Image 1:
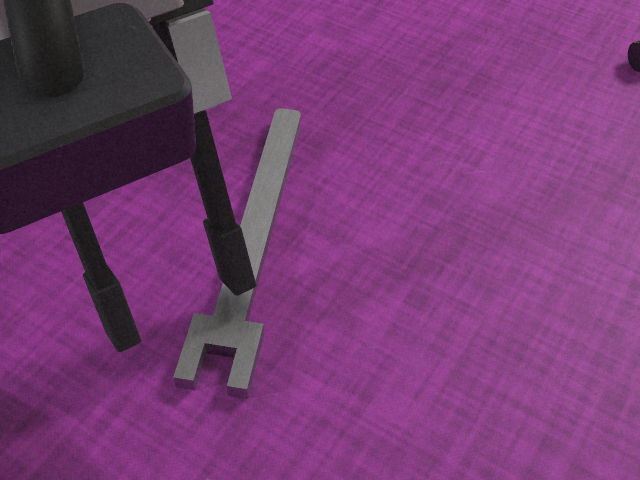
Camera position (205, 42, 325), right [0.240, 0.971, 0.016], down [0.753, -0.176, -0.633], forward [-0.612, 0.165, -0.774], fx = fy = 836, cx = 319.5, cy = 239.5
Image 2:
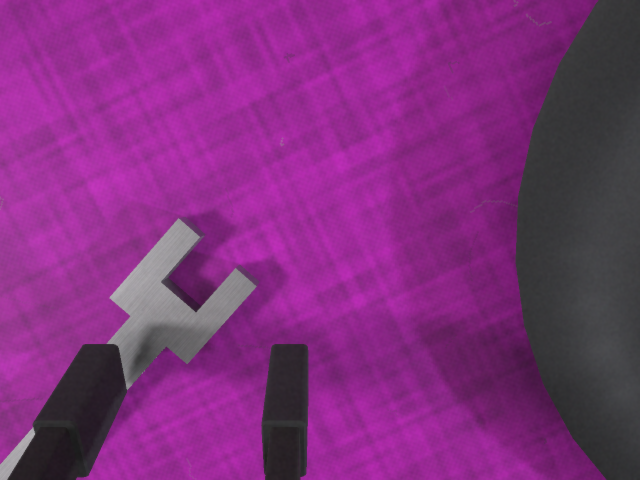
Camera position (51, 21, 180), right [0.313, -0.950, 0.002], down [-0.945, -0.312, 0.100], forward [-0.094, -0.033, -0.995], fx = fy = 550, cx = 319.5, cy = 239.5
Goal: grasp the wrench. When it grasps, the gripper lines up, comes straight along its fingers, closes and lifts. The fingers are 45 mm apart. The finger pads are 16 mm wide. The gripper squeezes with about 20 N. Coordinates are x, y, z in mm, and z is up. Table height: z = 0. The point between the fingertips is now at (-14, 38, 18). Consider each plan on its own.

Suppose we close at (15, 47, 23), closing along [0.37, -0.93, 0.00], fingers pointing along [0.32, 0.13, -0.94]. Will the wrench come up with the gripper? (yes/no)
no

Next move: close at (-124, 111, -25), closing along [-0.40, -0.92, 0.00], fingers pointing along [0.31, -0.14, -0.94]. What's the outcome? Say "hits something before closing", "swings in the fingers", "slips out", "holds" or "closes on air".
hits something before closing

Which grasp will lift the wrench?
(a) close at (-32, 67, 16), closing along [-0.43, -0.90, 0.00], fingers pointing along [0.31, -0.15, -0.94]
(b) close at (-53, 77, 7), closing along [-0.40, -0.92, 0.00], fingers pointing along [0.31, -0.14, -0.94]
(b)

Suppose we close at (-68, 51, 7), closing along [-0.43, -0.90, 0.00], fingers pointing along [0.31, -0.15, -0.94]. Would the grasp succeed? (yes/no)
no
